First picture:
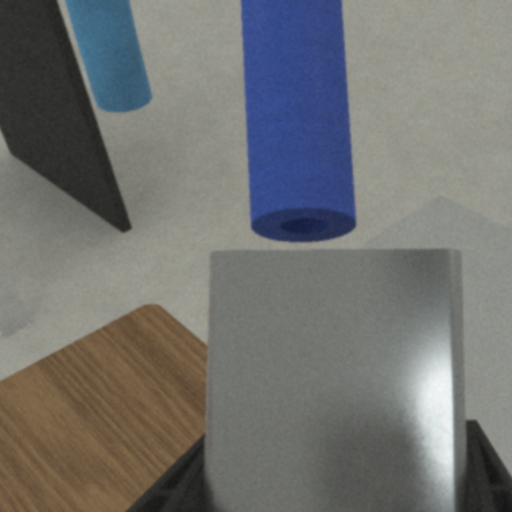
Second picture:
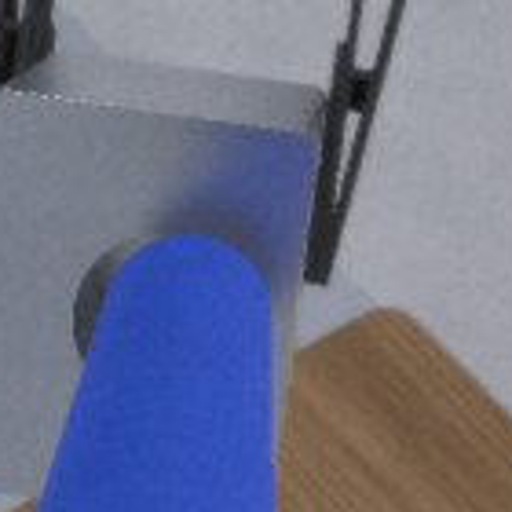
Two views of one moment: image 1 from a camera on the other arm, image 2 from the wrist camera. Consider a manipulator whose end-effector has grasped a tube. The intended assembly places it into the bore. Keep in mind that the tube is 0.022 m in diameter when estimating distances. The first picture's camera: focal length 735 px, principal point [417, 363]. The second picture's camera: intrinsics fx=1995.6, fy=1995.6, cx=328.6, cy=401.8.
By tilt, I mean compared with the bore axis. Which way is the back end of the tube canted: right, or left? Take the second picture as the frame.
It's canted right.

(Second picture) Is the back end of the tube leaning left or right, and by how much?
Right, 3°

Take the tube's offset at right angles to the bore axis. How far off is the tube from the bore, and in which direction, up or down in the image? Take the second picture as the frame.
4 mm up

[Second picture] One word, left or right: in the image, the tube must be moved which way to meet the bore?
left

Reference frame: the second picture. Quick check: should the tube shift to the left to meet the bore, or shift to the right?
It should shift to the left.
